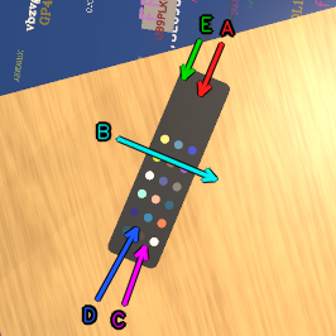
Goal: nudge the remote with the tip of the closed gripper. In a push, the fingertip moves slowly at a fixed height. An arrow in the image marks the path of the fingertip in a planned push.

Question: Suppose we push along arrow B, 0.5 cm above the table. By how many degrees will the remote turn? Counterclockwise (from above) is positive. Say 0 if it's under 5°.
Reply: -39
